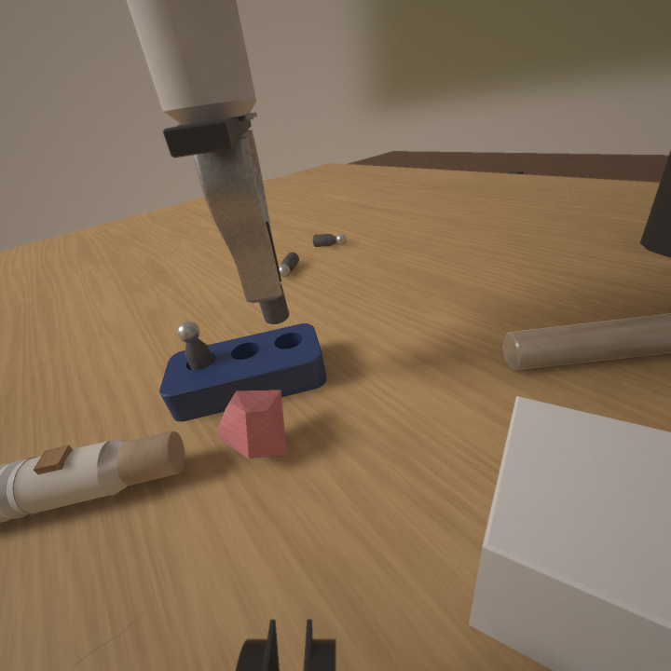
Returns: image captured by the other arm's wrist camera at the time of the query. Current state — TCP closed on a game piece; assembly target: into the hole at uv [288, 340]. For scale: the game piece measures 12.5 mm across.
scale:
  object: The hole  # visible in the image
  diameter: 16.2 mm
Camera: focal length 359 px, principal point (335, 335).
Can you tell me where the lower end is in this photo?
(277, 317)
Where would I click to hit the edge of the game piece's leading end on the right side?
(288, 314)
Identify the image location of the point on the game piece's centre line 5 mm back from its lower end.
(274, 308)
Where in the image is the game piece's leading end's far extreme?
(275, 310)
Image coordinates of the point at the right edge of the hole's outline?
(302, 337)
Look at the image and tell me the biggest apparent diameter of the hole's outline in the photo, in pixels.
29 px
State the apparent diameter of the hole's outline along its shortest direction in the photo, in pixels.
15 px
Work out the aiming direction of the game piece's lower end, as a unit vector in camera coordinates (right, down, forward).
[0.12, 0.76, 0.64]
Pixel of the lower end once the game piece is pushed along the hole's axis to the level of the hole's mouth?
(287, 355)
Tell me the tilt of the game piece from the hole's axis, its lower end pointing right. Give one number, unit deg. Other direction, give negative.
1.0
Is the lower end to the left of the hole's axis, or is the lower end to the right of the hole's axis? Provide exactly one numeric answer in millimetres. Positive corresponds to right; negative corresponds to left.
-3
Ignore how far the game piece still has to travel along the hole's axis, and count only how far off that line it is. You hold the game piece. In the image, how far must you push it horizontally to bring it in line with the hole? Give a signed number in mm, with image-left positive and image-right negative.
-3 mm
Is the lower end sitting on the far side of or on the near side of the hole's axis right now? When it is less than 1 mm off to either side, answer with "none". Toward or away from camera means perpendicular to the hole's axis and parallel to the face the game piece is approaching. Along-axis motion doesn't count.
Near side
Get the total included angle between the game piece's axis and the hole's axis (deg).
6.6°
